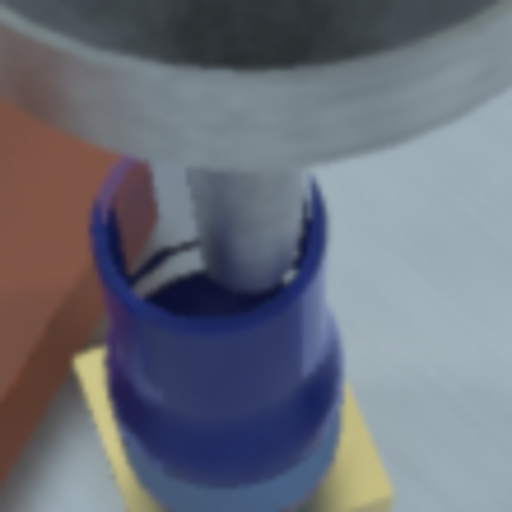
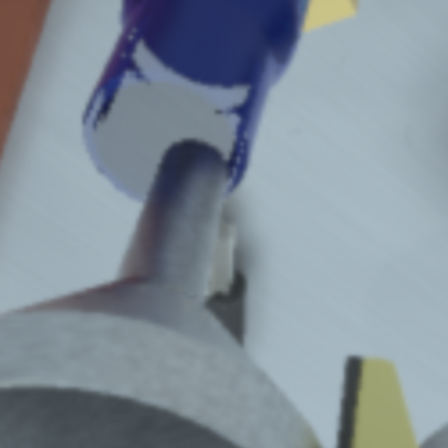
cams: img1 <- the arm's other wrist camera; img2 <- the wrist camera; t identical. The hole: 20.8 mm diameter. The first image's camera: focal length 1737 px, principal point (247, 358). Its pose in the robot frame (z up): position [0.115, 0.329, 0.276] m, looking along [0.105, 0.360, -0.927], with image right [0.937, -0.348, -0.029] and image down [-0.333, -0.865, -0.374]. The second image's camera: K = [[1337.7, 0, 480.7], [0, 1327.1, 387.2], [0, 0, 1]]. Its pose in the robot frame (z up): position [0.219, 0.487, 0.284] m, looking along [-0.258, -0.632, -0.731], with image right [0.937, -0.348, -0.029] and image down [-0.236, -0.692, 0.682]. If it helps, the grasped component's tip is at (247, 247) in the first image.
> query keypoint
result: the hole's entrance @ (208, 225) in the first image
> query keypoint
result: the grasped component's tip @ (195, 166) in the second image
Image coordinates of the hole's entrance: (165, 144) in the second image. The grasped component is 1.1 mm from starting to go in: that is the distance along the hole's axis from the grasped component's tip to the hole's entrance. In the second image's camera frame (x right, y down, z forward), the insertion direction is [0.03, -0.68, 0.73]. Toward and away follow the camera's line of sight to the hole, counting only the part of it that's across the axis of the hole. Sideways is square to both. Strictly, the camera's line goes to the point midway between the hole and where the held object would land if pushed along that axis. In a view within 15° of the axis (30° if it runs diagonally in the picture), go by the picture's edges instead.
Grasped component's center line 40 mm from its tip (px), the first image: (248, 25)
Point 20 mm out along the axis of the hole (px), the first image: (197, 126)
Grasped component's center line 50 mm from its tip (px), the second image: (129, 401)
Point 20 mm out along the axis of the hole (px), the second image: (135, 225)
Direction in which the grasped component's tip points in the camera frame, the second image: [0.00, -0.68, 0.73]
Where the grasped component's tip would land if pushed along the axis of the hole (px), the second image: (196, 162)
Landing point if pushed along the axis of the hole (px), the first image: (248, 252)
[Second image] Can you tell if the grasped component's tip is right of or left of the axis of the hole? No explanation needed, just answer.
Right
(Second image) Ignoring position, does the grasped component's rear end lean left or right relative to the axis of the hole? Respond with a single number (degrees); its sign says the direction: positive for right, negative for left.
1.5
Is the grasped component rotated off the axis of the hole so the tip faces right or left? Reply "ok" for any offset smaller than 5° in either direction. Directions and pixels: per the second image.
ok
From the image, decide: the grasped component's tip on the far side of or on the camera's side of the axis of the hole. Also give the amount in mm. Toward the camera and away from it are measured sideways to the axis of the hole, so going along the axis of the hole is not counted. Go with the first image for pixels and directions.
Camera's side, 3.4 mm
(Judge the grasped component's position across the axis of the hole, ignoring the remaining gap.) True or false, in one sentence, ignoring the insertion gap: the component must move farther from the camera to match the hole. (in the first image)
True, it must move farther from the camera.
